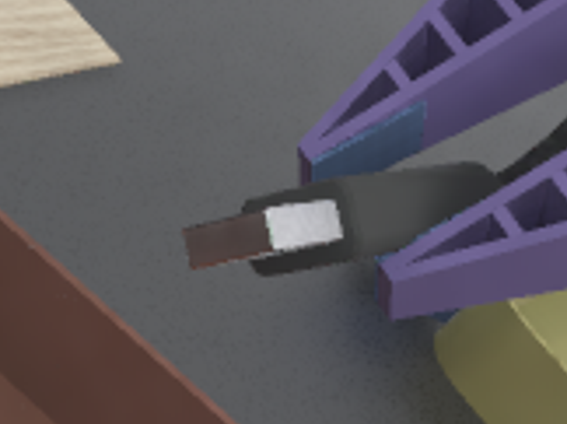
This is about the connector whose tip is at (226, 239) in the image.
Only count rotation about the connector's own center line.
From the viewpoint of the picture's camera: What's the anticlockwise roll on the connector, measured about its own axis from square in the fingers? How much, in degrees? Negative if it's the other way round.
-28
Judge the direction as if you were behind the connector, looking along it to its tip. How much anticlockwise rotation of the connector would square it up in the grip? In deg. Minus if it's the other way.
-28
